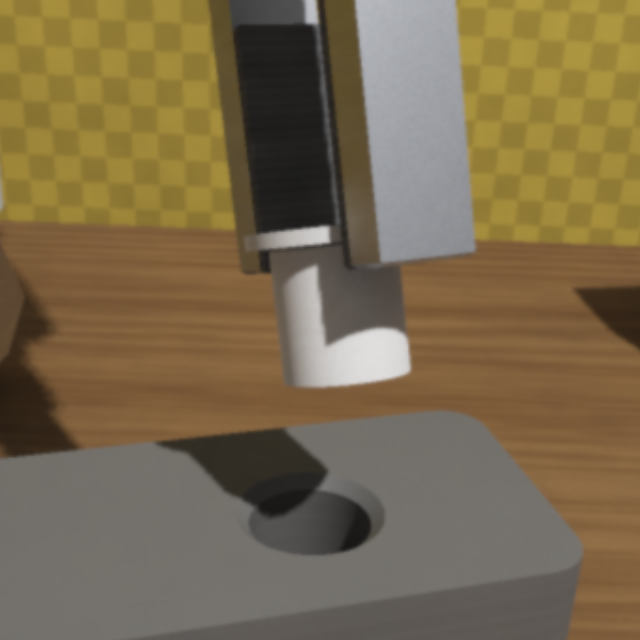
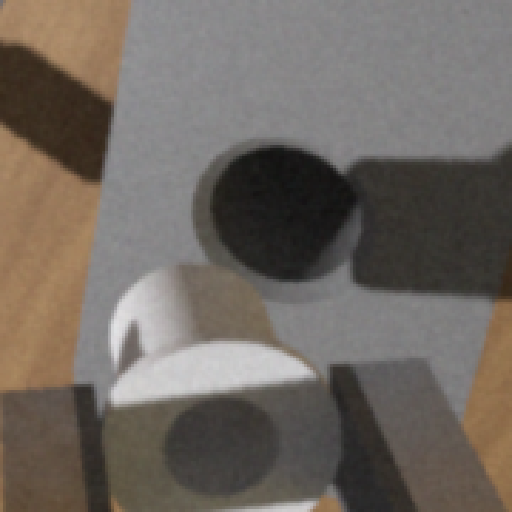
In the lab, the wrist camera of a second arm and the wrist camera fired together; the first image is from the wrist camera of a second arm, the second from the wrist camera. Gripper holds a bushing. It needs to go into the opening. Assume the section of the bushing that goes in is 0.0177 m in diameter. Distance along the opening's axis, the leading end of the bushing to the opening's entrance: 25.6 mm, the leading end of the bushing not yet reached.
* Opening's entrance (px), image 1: (310, 511)
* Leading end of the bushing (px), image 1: (347, 376)
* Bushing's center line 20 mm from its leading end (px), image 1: (331, 230)
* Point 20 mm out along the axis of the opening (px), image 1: (314, 396)
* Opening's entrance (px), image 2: (282, 221)
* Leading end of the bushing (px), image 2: (189, 332)
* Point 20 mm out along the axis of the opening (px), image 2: (252, 299)
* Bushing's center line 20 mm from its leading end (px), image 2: (220, 444)
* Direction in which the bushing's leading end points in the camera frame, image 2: [-0.03, -0.33, 0.94]
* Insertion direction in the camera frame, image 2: [0.34, -0.30, 0.89]
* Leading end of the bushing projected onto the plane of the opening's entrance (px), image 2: (235, 229)
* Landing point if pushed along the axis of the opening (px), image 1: (338, 528)

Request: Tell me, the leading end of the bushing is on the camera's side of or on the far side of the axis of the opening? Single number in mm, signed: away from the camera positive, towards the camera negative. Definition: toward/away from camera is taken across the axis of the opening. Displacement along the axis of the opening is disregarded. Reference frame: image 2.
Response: 3.7

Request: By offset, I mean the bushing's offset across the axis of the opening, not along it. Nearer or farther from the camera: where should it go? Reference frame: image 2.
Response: nearer

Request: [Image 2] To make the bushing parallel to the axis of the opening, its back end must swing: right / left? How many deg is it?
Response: Left, 21 degrees
